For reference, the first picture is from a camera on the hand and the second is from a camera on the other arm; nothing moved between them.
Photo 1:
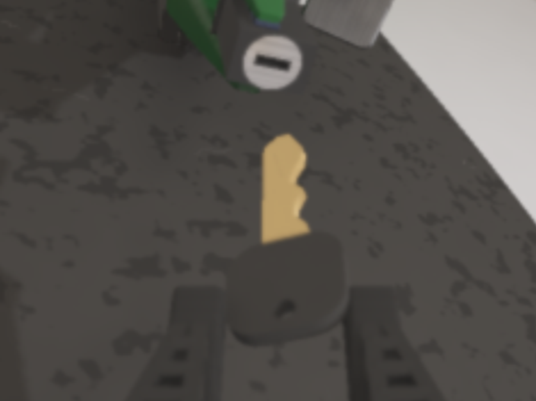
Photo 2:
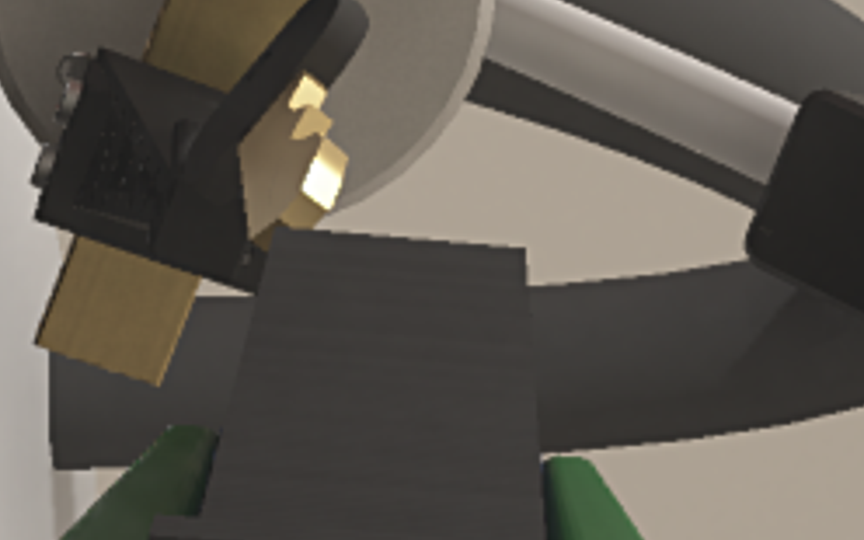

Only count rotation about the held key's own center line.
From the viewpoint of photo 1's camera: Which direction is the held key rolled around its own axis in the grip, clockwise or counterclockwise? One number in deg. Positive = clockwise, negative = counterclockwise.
-18
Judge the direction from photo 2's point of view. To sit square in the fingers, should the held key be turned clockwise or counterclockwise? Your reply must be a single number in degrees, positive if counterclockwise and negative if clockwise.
18
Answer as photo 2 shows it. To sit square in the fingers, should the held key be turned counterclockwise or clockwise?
Counterclockwise
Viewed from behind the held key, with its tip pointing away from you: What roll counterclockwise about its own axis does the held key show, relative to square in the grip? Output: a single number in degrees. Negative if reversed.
18
